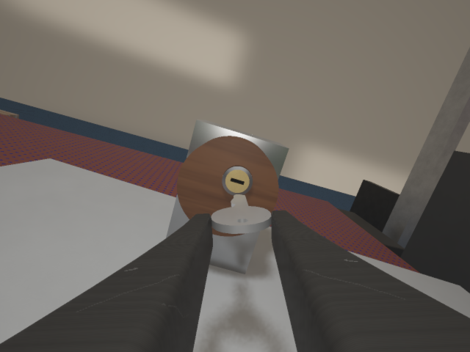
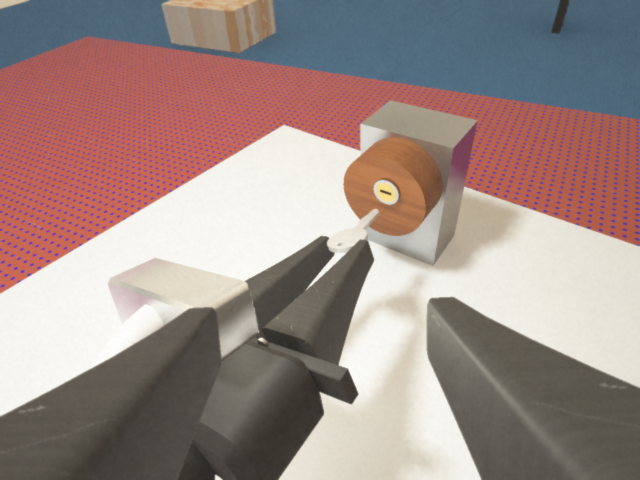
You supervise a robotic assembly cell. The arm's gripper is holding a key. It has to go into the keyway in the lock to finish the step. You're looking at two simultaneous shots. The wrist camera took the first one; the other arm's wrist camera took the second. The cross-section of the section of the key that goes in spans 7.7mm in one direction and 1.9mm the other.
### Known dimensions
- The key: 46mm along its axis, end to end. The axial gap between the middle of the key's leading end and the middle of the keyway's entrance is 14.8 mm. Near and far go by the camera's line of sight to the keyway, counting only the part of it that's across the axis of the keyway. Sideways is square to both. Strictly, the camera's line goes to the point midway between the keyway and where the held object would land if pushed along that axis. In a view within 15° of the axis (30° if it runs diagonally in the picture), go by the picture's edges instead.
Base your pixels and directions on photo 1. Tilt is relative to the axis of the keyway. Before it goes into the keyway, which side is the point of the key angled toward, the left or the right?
It's angled toward the left.
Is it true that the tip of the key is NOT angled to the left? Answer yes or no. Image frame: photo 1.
no
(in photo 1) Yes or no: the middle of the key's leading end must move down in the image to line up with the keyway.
No
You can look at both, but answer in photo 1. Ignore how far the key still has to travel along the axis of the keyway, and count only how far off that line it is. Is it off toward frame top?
No
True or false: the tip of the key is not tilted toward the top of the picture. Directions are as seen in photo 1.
True
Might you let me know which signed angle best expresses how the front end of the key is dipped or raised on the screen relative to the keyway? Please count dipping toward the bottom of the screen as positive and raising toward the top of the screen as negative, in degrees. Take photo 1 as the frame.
+4°
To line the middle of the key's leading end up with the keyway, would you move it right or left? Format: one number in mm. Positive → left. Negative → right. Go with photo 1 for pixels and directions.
0.1
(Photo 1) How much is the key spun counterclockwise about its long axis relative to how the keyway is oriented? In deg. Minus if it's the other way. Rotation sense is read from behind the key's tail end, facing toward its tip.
20
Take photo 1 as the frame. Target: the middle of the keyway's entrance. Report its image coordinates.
(237, 181)
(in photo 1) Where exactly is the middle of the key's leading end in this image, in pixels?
(237, 196)
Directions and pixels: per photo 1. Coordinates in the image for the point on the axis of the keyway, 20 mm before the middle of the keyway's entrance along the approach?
(236, 191)
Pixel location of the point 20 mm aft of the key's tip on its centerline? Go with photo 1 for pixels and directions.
(239, 207)
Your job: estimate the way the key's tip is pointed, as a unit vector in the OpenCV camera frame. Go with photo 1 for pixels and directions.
[-0.06, -0.16, 0.98]
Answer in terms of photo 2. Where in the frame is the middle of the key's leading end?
(375, 210)
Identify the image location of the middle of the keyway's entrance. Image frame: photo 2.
(385, 192)
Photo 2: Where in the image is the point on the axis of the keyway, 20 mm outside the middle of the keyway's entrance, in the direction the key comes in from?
(369, 209)
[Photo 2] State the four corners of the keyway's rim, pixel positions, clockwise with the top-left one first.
(380, 189), (391, 192), (391, 195), (380, 192)
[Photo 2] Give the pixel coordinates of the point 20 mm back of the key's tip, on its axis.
(360, 226)
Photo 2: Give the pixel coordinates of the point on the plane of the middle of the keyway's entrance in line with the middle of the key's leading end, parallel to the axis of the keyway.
(387, 198)
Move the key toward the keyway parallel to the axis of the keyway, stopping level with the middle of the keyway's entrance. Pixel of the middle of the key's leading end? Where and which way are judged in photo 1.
(237, 188)
